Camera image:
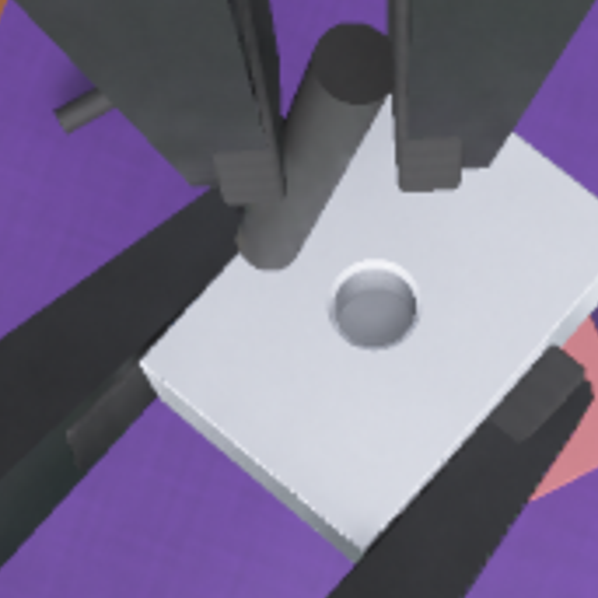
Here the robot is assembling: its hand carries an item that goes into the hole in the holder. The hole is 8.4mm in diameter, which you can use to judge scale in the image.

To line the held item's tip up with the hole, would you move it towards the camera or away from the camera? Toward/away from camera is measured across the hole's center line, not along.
Towards
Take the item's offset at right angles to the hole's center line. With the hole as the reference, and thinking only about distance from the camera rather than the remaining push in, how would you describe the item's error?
Further from the camera than the target
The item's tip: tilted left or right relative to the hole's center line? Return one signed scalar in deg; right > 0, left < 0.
-12.1
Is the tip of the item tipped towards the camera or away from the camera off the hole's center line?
Away
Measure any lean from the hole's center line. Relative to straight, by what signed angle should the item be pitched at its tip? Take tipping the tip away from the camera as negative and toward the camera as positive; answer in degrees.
+4.1°
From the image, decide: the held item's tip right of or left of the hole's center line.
Left
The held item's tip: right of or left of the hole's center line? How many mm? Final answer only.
Left, 9.2 mm
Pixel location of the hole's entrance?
(374, 305)
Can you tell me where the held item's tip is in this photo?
(269, 240)
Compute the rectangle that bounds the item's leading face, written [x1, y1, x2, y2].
[236, 209, 301, 271]
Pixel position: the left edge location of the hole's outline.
(333, 311)
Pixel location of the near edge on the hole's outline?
(381, 344)
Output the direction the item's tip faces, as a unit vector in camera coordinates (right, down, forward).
[-0.21, 0.20, 0.96]
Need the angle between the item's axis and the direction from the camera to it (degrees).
18.5°
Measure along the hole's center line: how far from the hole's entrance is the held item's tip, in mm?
11.7 mm
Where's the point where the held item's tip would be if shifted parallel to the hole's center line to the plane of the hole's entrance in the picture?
(278, 278)
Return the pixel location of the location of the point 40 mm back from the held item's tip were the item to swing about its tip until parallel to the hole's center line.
(225, 55)
